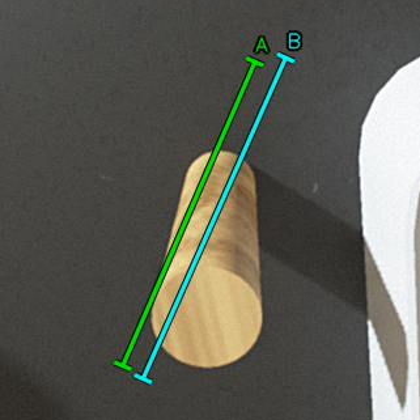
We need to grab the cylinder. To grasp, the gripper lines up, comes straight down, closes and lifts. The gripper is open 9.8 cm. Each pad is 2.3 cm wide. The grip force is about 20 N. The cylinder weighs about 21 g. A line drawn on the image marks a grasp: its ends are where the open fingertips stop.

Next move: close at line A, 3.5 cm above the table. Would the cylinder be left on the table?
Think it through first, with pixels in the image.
Open fingertips: (122, 365) and (254, 61)
Way in: clear.
The fingers overlap it by 5.3 cm from their tips.
Width at the pads: 2.1 cm
Once gripped, the pads press on it head-on.
Weight: about 21 g
Center of mass: (215, 236), 0.5 cm horizontally from the middle of where it's gripped
The pads can hold that.
Answer: No
